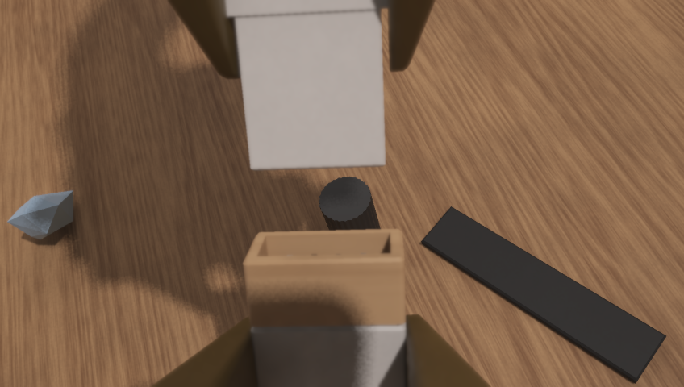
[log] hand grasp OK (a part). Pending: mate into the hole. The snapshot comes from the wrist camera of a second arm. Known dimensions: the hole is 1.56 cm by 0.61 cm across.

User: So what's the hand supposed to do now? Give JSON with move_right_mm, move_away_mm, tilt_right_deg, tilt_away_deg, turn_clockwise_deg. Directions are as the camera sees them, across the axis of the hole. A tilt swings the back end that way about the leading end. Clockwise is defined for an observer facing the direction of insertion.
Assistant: {"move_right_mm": 0.0, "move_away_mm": 0.0, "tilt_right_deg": 0, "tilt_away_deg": 0, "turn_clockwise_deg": 0}
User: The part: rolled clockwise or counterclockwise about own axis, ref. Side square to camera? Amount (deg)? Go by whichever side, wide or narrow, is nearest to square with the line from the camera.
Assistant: clockwise, 6.3°
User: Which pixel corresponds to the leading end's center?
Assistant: (319, 162)
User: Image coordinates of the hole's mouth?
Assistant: (325, 244)
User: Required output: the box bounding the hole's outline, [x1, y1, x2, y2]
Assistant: [256, 232, 390, 256]
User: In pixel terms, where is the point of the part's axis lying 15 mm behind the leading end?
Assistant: (311, 28)
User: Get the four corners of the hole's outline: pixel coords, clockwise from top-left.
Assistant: (265, 235), (390, 232), (390, 253), (256, 256)
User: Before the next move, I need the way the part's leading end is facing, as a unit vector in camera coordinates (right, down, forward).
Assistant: [0.05, 0.94, 0.34]
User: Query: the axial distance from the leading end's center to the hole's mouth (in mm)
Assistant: 10 mm
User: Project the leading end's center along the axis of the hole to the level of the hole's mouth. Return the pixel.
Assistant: (325, 244)
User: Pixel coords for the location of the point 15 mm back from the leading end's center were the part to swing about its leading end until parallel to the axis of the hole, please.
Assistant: (310, 28)
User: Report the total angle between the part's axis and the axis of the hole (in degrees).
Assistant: 0.2°
